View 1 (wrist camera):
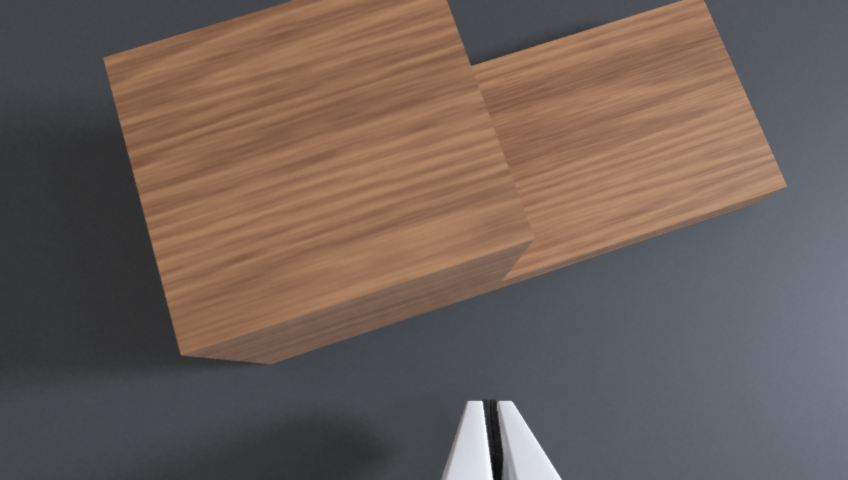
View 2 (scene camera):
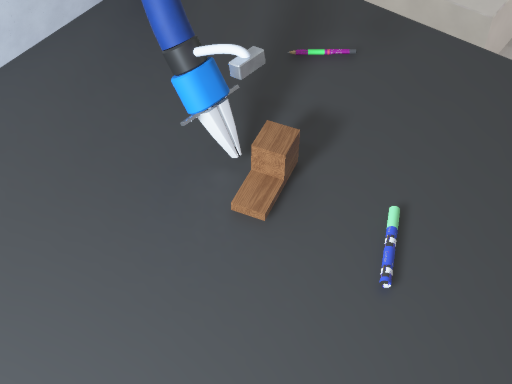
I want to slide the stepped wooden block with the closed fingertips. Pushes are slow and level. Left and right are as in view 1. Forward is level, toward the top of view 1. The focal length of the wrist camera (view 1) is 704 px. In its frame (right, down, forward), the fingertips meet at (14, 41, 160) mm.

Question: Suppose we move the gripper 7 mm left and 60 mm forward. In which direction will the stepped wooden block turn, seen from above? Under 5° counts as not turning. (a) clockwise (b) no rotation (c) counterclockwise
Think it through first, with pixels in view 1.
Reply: The push goes from (487, 422) to (453, 169).
In view 1, it goes mostly up.
The center of mass is at (403, 182). Projected to the push's height, it's at (404, 193).
The push's line passes right of the center of mass.
Pushing up, right of the center of mass, turns it counterclockwise.
Answer: c

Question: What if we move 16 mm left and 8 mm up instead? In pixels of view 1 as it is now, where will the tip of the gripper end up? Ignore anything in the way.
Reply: (416, 424)
